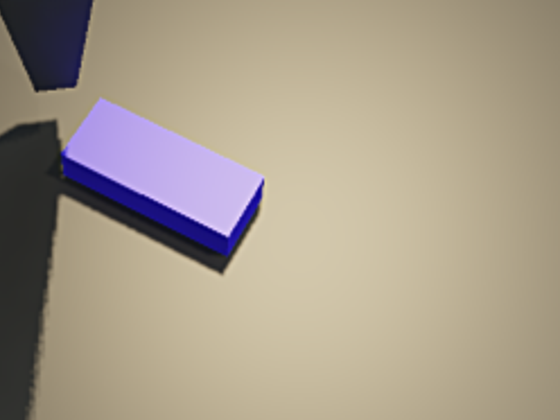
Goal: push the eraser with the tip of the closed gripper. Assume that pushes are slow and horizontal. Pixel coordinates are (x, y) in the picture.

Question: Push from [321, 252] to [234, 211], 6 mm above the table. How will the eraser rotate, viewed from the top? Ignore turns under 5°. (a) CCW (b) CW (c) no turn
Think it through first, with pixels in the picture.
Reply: In the picture, it goes mostly left.
The center of mass is at [162, 175].
The push's line passes through the center of mass.
Pushing left, through the center of mass, slides it with almost no turn.
Answer: c
